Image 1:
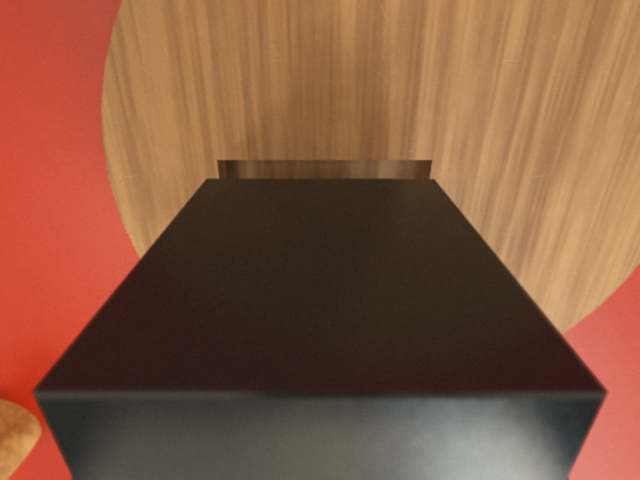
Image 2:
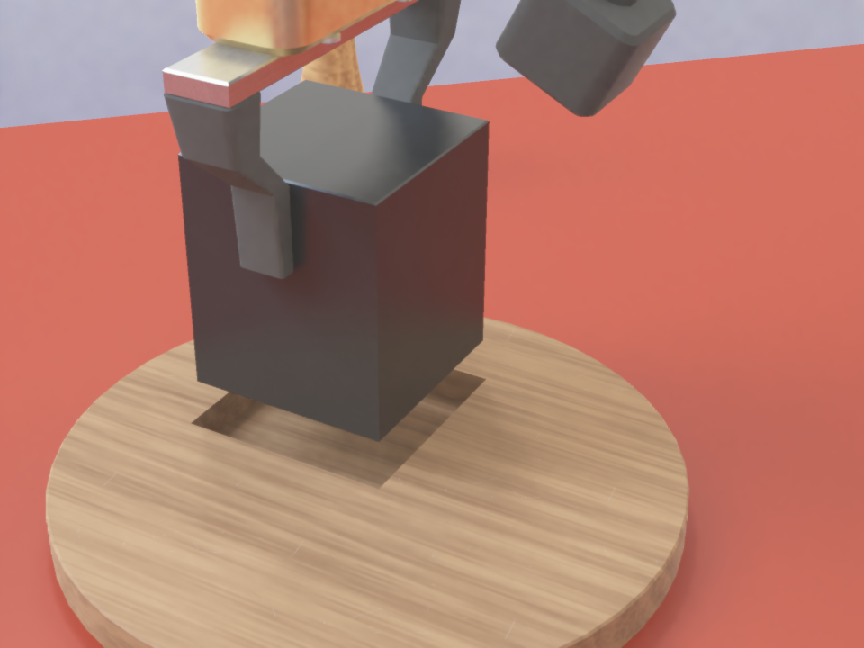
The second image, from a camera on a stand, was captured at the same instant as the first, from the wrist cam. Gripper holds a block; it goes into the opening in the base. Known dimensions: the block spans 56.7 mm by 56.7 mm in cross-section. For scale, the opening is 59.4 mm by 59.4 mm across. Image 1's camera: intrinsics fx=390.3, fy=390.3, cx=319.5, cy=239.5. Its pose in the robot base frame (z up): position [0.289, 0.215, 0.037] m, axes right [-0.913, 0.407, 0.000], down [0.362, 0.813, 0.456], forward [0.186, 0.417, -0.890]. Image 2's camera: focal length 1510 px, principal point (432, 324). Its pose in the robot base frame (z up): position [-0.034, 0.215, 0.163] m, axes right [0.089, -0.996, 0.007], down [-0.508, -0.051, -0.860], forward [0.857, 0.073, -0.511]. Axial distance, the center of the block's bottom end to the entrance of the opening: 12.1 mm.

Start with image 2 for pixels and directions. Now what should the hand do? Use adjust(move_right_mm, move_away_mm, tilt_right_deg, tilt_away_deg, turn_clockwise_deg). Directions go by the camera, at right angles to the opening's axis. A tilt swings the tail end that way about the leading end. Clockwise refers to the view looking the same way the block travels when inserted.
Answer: adjust(-0.7, -1.0, 0, 0, 0)
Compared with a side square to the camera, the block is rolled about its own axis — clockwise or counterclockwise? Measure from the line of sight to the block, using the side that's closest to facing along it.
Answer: Clockwise
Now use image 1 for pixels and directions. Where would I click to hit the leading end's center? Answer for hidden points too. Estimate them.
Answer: (320, 274)
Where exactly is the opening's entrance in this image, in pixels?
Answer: (324, 253)
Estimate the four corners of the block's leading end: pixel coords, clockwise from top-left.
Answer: (206, 178), (433, 178), (409, 350), (230, 350)
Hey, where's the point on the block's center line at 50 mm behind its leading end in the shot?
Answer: (320, 432)
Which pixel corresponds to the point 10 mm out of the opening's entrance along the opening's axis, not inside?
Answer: (324, 270)
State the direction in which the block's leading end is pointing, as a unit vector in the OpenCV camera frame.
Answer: [0.00, -0.46, 0.89]
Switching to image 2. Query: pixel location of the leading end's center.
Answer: (343, 361)
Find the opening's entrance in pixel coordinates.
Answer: (342, 400)
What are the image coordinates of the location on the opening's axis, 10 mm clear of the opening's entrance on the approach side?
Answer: (341, 370)
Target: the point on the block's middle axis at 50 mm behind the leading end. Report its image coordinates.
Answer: (339, 196)
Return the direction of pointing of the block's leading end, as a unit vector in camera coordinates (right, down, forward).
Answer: [-0.01, 0.86, 0.51]
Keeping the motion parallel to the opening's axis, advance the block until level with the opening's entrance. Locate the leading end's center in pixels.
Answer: (344, 398)
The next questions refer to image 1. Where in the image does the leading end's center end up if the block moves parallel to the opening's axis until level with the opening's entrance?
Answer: (320, 253)
